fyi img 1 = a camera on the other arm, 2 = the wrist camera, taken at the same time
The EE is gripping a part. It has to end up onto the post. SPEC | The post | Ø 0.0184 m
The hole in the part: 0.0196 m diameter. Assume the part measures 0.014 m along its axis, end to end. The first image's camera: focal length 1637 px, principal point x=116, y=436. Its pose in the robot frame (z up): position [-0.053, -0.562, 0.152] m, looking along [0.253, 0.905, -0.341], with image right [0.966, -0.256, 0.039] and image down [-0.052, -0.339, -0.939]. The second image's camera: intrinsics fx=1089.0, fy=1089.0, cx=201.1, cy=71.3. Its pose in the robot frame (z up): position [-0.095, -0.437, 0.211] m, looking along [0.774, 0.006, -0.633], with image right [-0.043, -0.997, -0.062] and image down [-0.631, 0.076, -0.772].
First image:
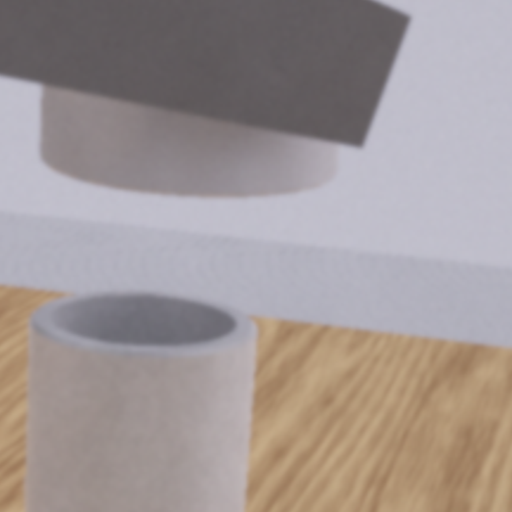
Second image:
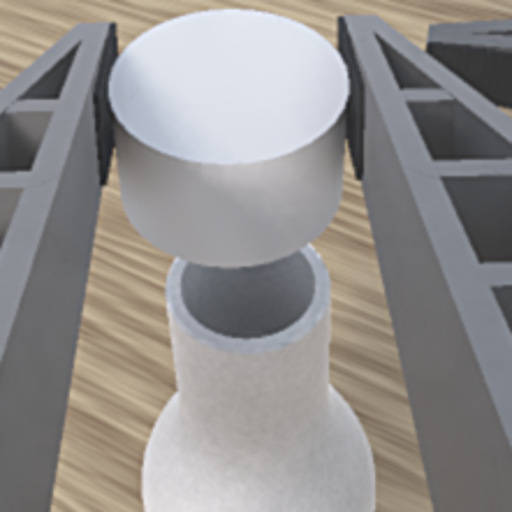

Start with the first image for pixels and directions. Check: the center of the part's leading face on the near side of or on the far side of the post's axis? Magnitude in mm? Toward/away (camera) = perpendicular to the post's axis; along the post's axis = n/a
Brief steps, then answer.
The first image: leading end at x=188, y=164, post at x=143, y=319
The second image: leading end at x=231, y=183, post at x=247, y=283
Let g be the gap along the axis, d the offset away from the first image's camera, and s the offset to the right in the first image
s ≈ 2.9 mm
In the first image it looks 12.4 mm out along the axis: 0.96 g + 0.27 d = 12.4
In the second image it looks -1.2 mm across the axis (right is positive): -0.97 d + 0.26 s = -1.2
Solving: g = 12.4 mm, d = 2.0 mm
=> 2.0 mm to the far side

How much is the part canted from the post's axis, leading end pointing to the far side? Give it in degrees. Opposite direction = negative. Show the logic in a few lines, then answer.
If it were straight, the part would be seen about 80° from end-on
It's seen about 78° from end-on
Its rear end leans 80 - 78 = 2° to the near side, so its leading end points to the far side
=> 2
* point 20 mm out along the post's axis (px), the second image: x=240, y=153
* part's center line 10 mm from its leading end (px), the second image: x=229, y=113
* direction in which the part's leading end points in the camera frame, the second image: [0.04, 0.77, 0.63]
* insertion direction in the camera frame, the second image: [0.06, 0.77, 0.63]
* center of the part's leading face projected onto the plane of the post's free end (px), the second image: x=236, y=260
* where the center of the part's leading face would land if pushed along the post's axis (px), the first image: x=179, y=314
